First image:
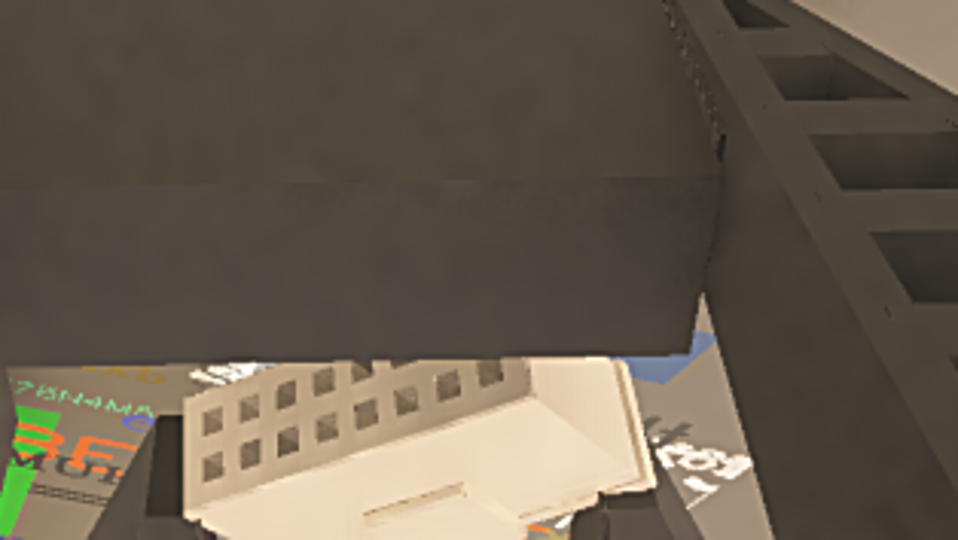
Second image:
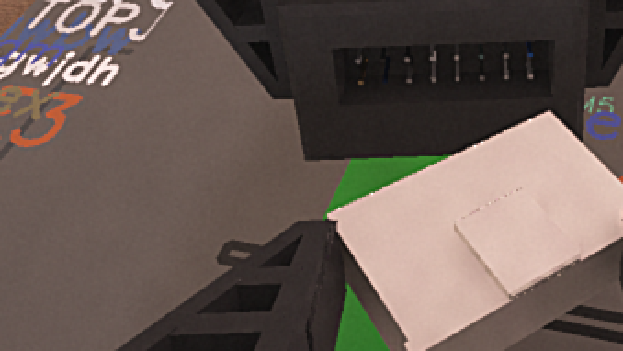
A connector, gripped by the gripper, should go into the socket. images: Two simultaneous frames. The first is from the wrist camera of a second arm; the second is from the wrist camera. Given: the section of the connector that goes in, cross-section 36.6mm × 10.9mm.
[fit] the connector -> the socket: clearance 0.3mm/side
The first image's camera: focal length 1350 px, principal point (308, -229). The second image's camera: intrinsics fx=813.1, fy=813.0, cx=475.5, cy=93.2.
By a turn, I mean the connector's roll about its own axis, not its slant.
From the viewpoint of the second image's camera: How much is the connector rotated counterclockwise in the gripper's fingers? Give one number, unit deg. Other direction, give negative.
-4
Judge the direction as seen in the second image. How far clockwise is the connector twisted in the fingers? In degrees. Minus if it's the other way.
4
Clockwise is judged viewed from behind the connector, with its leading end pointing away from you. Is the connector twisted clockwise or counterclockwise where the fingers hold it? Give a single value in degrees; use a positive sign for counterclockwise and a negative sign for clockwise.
-4
